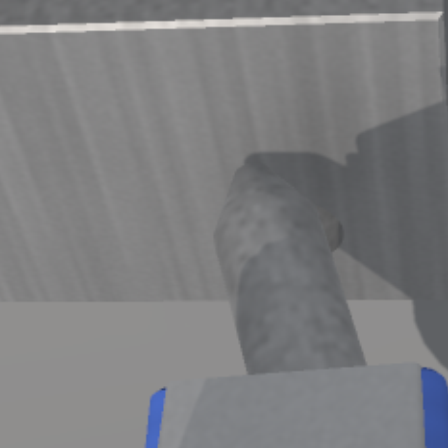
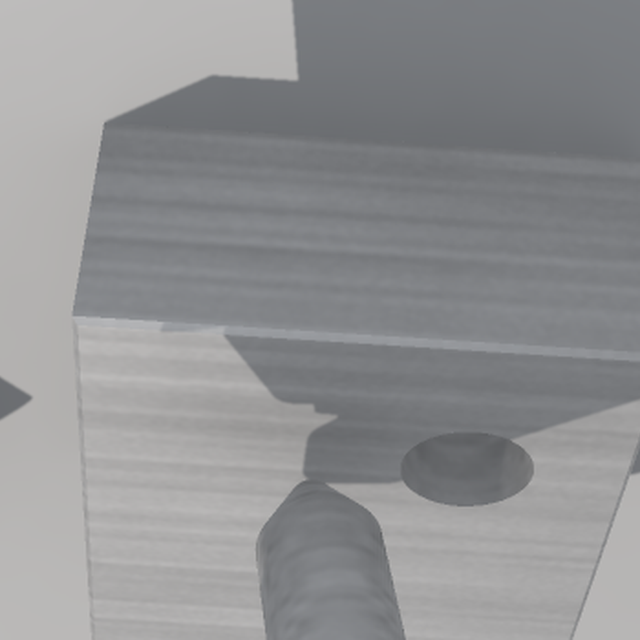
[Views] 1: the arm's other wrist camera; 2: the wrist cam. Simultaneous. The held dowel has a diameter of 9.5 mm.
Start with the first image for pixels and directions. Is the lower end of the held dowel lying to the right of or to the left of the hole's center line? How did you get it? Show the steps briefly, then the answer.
Tip at (250, 171), hole at (290, 232)
Gap along the axis ≈ 1.6 mm
Pushed straight in, it lands at (251, 157)
Its miss has a component of 44.5 px to the left
Scale that way ≈ 10.73 px/mm
Offset = 44.5 / 10.73 = 4.1 mm
Answer: Left
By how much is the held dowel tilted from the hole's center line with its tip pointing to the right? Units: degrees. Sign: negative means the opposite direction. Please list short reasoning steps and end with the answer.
Tip at (250, 171)
10 mm back along its center line: (278, 270)
If it were straight, that would be at (241, 268)
The difference has a component of 37.3 px to the right
At about 11.82 px/mm, that's 37.3 / 11.82 = 3.2 mm
Its tail end leans asin(3.2 / 10) = 19° that way, so its tip points to the left
Answer: -19
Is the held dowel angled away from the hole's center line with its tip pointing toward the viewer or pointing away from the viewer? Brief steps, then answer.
If it were straight, the held dowel would be seen about 54° from end-on
It's seen about 60° from end-on
Its tail end leans 60 - 54 = 6° away from the viewer, so its tip points toward the viewer
Answer: Toward
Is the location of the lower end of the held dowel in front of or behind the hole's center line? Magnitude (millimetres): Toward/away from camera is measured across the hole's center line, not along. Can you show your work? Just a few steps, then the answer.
The first image: tip at (250, 171), hole at (290, 232)
The second image: tip at (310, 494), hole at (466, 470)
Let g be the gap along the axis, d the offset away from the first image's camera, and s the offset to the right in the first image
s ≈ -4.2 mm
In the first image it looks -5.1 mm out along the axis: 0.83 g + 0.56 d + 0.01 s = -5.1
In the second image it looks -12.0 mm across the axis (right is positive): 0.95 d + 0.3 s = -12.0
Solving: g = 1.5 mm, d = -11.3 mm
Answer: 11.3 mm in front
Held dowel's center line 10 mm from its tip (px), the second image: (326, 588)
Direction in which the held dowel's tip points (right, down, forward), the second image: [-0.11, -0.46, 0.88]
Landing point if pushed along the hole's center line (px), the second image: (310, 477)
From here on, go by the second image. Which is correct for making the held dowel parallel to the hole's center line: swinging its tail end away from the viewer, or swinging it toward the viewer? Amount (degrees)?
17° away
